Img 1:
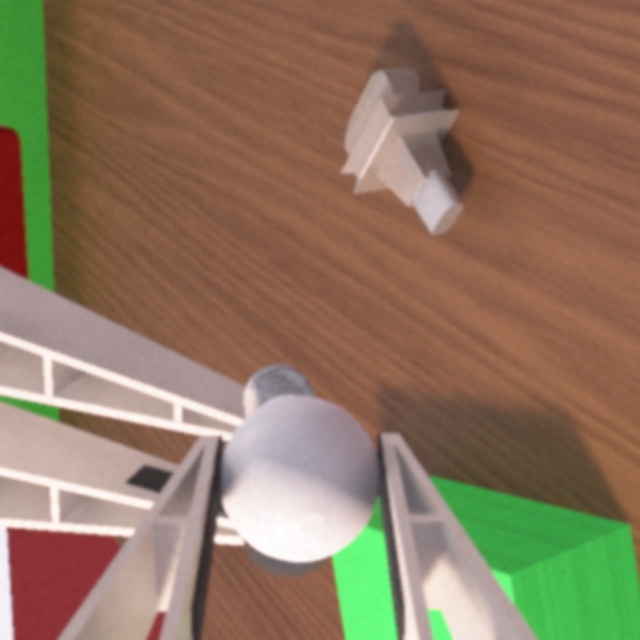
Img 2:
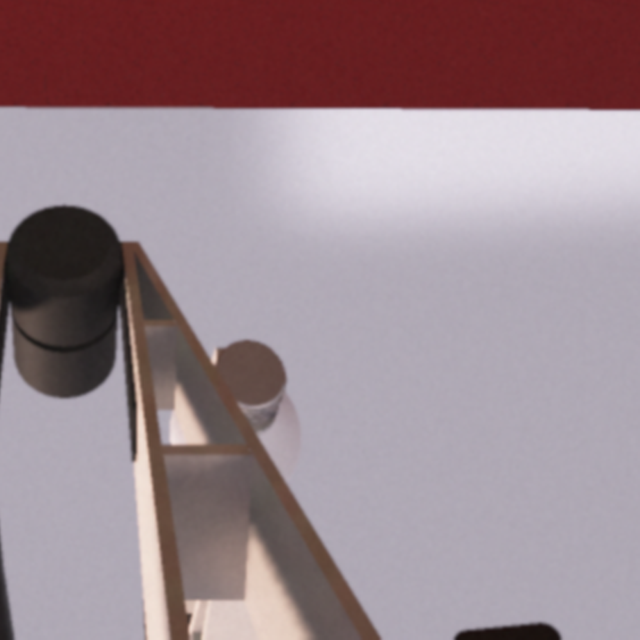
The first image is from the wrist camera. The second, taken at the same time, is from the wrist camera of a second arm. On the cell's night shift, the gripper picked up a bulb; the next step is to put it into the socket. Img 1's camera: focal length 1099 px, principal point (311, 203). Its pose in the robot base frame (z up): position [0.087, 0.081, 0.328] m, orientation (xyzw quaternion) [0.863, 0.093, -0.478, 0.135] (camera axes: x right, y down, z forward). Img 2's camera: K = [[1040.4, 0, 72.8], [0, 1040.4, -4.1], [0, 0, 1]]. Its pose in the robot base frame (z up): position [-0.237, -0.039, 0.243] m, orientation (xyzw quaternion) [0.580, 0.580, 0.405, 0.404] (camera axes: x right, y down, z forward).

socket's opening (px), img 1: (289, 539)
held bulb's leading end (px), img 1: (277, 394)
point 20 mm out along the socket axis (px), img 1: (287, 613)
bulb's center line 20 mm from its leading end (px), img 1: (294, 455)
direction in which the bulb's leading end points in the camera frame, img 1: [-0.15, -0.30, 0.94]
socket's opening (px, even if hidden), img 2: (65, 352)
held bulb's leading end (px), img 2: (250, 372)
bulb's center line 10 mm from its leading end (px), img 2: (244, 397)
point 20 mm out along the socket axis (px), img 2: (65, 417)
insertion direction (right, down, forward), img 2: [0.00, -0.78, -0.62]
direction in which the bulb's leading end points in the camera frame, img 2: [-0.02, -0.68, -0.73]
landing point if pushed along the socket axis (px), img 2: (251, 366)
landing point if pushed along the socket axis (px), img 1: (278, 389)

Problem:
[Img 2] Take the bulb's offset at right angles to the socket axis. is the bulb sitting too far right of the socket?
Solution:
yes

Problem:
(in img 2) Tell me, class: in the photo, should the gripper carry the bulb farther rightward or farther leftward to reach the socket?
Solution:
It should carry it farther leftward.

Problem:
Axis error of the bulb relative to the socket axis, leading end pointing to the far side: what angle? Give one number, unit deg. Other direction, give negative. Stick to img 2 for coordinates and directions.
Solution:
-9

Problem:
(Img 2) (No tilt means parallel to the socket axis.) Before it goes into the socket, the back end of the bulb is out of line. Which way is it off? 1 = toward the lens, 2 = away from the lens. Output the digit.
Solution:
2

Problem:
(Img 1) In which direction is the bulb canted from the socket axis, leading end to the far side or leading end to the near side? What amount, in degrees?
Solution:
1° to the far side
